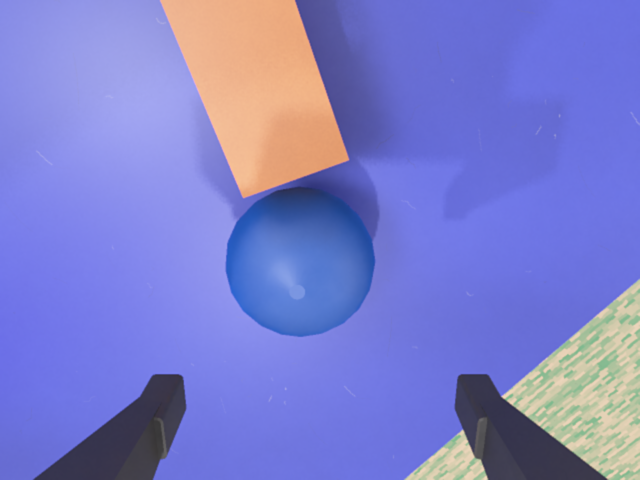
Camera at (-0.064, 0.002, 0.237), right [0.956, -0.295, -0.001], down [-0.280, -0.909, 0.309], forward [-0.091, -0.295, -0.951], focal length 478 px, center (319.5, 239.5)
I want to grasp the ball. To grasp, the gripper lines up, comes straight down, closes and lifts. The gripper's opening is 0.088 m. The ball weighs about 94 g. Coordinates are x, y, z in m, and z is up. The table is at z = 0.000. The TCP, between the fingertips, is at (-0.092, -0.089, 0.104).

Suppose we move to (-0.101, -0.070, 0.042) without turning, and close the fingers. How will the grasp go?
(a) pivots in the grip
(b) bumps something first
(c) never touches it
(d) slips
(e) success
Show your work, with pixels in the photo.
Open fingertips: (187, 276) and (388, 276)
Their height above the table: 0.042 m
Way in: clear.
The fingers overlap it by 0.025 m from their tips.
Width at the pads: 0.064 m
Once gripped, the pads press on it about 10° from head-on.
Weight: about 94 g
Center of mass: (300, 261), 0.004 m horizontally from the middle of where it's gripped
The pads can hold that.
Answer: e

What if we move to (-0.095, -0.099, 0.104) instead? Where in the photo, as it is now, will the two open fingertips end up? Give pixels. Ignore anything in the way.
(189, 418) and (454, 418)

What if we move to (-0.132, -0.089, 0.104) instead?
(76, 421) and (340, 421)

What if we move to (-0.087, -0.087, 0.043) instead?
(232, 301) and (430, 301)

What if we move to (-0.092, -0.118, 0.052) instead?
(241, 374) and (437, 374)

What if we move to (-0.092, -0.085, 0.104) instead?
(180, 381) and (452, 381)

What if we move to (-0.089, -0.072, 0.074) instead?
(197, 304) and (432, 304)
